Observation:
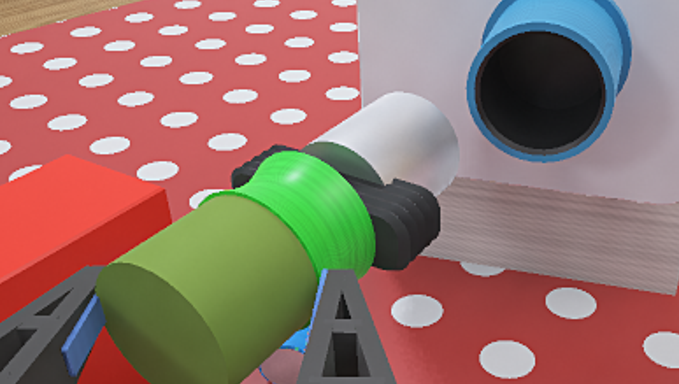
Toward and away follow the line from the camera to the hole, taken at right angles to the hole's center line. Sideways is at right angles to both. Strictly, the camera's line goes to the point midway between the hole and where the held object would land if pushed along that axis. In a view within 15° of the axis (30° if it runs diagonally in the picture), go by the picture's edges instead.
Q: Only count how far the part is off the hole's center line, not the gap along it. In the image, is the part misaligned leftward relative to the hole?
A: Yes
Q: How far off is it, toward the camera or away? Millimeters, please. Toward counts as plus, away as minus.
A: -17 mm
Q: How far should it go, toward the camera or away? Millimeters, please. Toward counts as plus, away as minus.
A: +17 mm
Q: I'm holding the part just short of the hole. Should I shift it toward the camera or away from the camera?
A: I should shift it toward the camera.
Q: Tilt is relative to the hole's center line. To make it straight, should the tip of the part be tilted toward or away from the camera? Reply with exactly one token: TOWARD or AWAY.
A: AWAY
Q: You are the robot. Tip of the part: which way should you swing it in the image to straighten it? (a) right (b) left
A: b
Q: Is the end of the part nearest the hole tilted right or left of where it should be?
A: right
